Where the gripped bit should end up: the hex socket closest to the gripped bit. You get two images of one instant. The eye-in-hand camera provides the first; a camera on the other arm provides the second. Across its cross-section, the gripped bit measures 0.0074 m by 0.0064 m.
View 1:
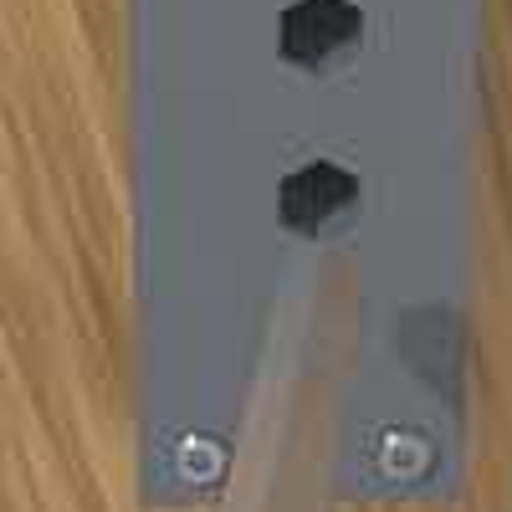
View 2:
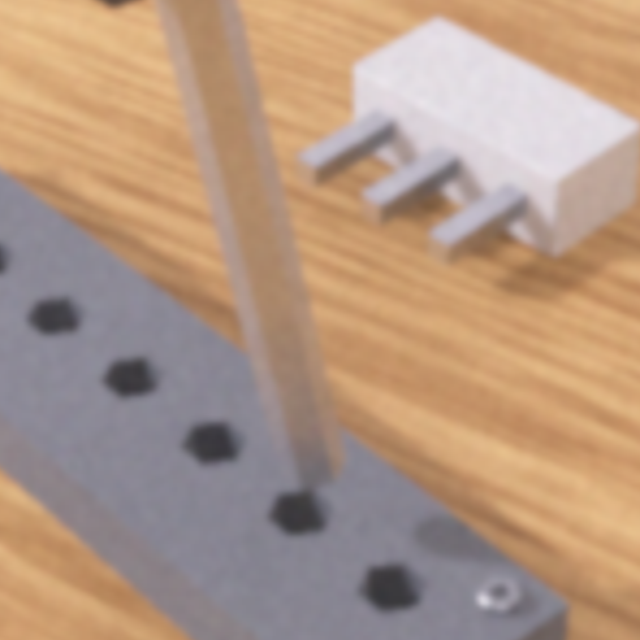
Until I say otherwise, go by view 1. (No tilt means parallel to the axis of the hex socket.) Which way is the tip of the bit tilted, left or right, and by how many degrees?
Right, 10 degrees
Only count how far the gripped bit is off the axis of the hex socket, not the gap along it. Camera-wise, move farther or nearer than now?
Nearer
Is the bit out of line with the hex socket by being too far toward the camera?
No
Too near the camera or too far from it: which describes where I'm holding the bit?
Too far from it.
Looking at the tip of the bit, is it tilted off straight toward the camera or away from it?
Away
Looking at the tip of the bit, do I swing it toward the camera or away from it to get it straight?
Toward
